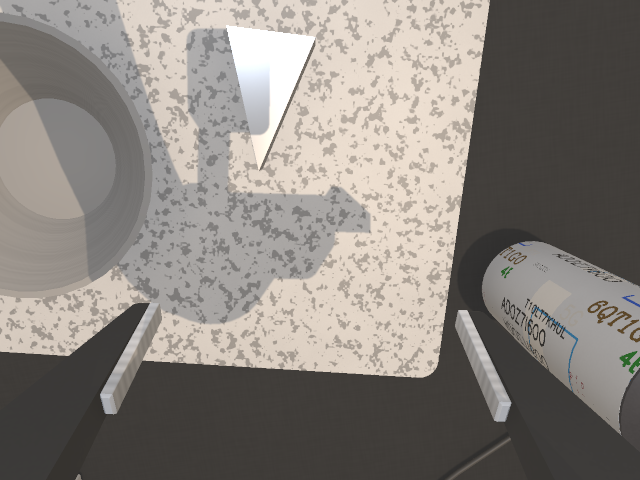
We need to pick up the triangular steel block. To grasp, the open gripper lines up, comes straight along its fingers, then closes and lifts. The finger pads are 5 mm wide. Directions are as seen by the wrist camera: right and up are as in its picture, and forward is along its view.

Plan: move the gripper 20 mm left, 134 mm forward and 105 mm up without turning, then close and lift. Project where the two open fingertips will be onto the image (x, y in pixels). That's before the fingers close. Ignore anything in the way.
(212, 66) and (341, 70)

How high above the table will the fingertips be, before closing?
9 mm

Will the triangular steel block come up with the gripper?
Yes.
